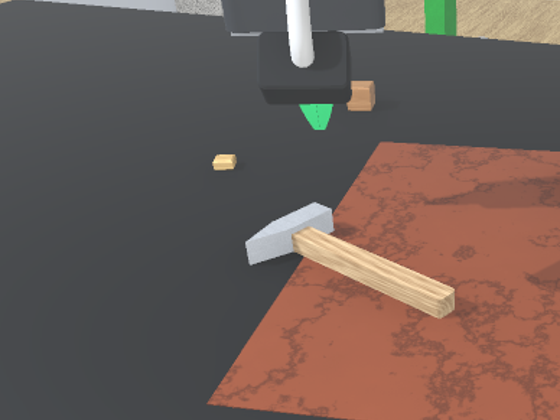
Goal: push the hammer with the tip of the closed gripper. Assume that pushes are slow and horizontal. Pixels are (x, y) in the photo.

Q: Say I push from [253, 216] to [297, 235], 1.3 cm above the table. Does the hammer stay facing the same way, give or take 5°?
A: No
